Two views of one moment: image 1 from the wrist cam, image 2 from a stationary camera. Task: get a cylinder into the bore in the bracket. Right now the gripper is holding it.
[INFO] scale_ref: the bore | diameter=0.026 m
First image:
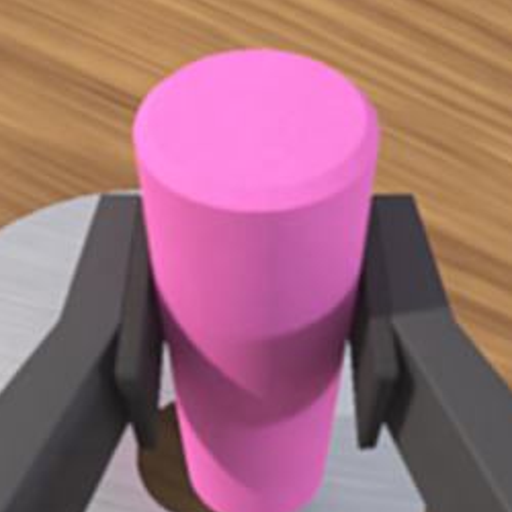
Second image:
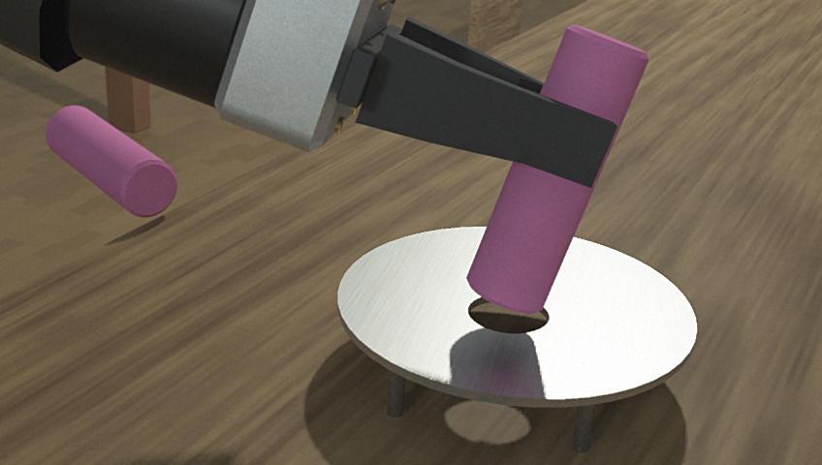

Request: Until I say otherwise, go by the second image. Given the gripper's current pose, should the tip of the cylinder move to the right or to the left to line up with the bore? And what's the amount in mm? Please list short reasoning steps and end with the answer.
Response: Lower end at (503, 296), bore at (508, 313)
Gap along the axis ≈ 10.7 mm
Pushed straight in, it lands at (500, 326)
Its miss has a component of 7.1 px to the left
Scale that way ≈ 3.21 px/mm
Offset = 7.1 / 3.21 = 2.2 mm
Answer: Right, 2.2 mm
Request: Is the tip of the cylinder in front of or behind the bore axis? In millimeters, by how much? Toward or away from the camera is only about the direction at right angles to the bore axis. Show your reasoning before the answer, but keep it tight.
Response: Lower end at (503, 296), bore at (508, 313)
Gap along the axis ≈ 10.7 mm
Pushed straight in, it lands at (500, 326)
Its miss has a component of 14.6 px toward the viewer
Scale that way ≈ 1.54 px/mm
Offset = 14.6 / 1.54 = 9.5 mm
Answer: In front, 9.5 mm
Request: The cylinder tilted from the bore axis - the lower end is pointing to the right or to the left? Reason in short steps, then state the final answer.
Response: Lower end at (503, 296)
50 mm back along its center line: (565, 145)
If it were straight, that would be at (518, 141)
The difference has a component of 48.1 px to the right
At about 3.48 px/mm, that's 48.1 / 3.48 = 13.8 mm
Its upper end leans asin(13.8 / 50) = 16° that way, so its lower end points to the left
Answer: Left
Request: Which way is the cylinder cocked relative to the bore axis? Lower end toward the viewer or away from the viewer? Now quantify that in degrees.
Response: Toward, 10 deg
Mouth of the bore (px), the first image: (201, 457)
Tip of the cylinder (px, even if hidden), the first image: (256, 464)
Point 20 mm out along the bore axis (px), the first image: (212, 441)
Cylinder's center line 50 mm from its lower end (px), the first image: (256, 307)
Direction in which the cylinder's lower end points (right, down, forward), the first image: [0.00, 0.73, 0.69]
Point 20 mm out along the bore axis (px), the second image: (514, 256)
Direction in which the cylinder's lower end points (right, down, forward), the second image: [-0.35, 0.90, 0.26]
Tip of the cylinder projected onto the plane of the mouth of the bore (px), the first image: (247, 471)
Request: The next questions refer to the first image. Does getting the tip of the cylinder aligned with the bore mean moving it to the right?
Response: No
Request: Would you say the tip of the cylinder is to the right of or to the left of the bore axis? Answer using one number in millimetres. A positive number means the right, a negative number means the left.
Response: 9.4
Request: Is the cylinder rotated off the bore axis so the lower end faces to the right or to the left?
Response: Right
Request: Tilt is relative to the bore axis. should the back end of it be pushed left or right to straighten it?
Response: right
